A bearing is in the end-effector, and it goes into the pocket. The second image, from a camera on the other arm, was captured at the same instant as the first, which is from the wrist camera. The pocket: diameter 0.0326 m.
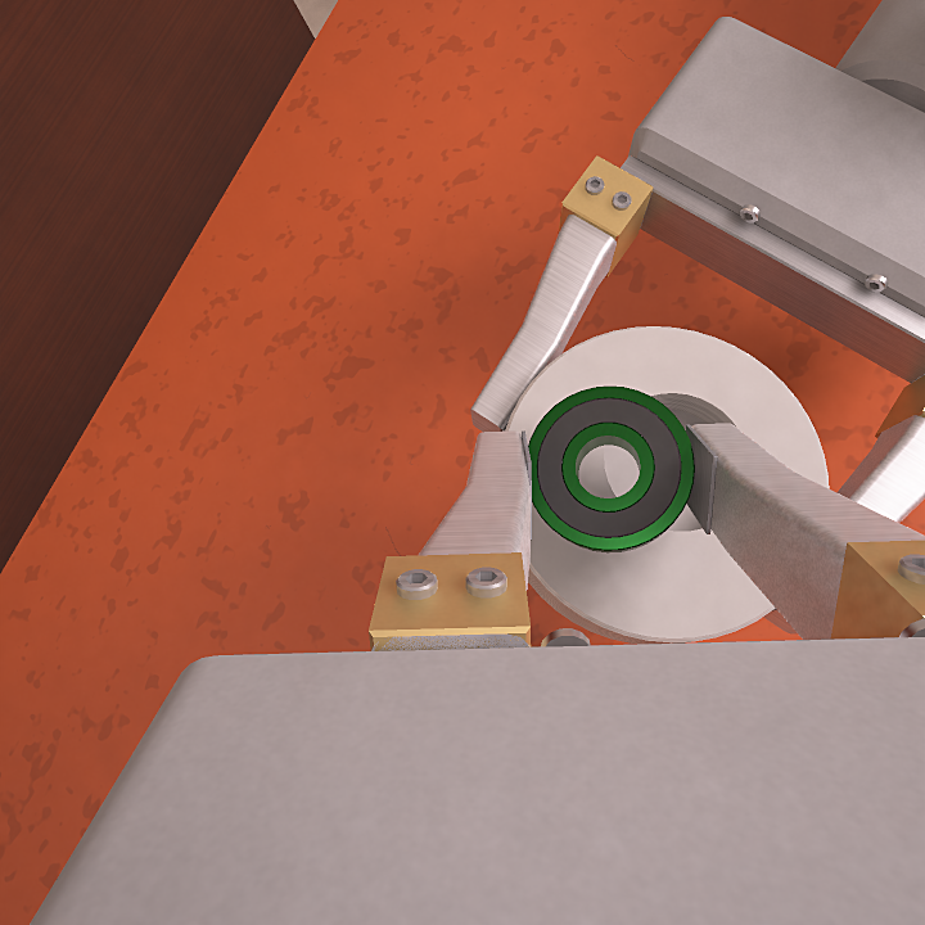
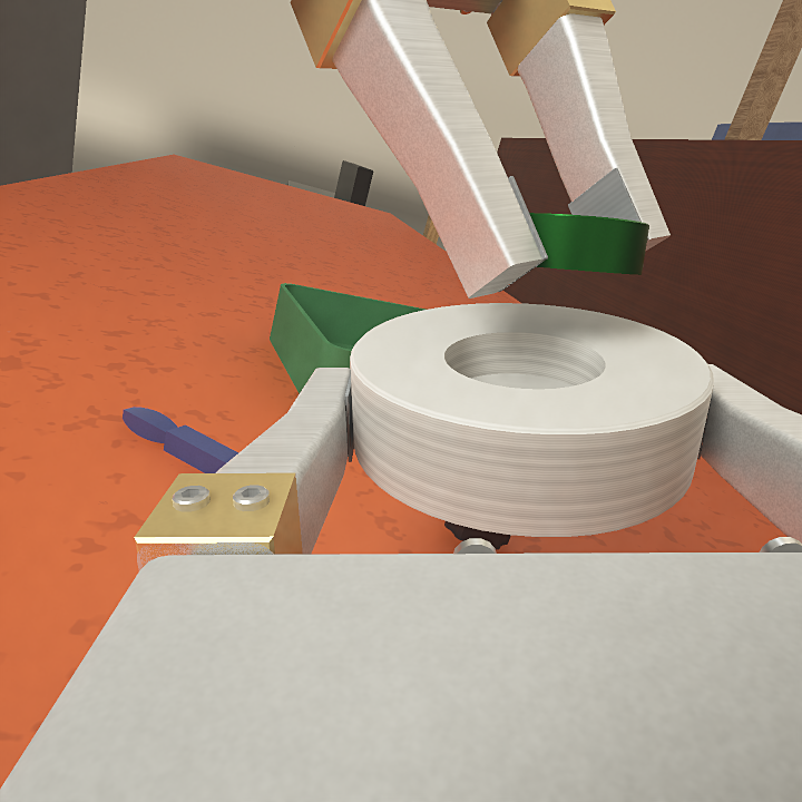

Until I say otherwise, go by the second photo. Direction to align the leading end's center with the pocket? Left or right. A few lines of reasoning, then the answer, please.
Leading end at (564, 268), pocket at (523, 357)
Gap along the axis ≈ 14.7 mm
Pushed straight in, it lands at (557, 332)
Its miss has a component of 31.8 px right
Scale that way ≈ 4.7 px/mm
Offset = 31.8 / 4.7 = 6.8 mm
Answer: left
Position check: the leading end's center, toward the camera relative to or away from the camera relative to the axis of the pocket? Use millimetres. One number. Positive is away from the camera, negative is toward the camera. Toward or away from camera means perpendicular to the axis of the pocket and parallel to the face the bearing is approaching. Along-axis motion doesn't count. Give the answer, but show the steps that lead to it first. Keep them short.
The second photo: leading end at (564, 268), pocket at (523, 357)
The first photo: leading end at (608, 474), pocket at (676, 460)
Let g be the gap along the axis, d the offset away from the second photo's camera, and s the offset to the right in the second photo
s ≈ 6.8 mm
In the second photo it looks 20.0 mm out along the axis: 0.94 g + 0.35 d - 0.01 s = 20.0
In the first photo it looks -10.8 mm out along the axis: 0.36 g - 0.93 d + 0.08 s = -10.8
Solving: g = 14.7 mm, d = 17.9 mm
Answer: 17.9
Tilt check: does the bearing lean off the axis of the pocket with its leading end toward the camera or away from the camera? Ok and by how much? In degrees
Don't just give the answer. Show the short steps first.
Leading end at (564, 268)
10 mm back along its center line: (570, 221)
If it were straight, that would be at (569, 221)
The difference has a component of 1.5 px away from the camera
At about 0.72 px/mm, that's 1.5 / 0.72 = 2.1 mm
Its rear end leans asin(2.1 / 10) = 12° that way, so its leading end points toward the camera
Answer: toward, 12 deg
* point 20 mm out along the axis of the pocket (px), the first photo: (701, 432)
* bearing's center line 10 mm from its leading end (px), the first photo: (607, 467)
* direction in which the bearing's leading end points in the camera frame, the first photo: [0.22, 0.16, 0.96]
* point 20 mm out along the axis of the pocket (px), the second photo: (531, 260)
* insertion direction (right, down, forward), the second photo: [0.00, 0.91, 0.42]
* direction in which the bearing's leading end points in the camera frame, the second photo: [-0.08, 0.97, 0.24]
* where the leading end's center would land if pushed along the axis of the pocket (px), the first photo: (598, 491)
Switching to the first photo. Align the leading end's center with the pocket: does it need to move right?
yes
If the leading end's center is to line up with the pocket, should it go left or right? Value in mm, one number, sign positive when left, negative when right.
-17.9
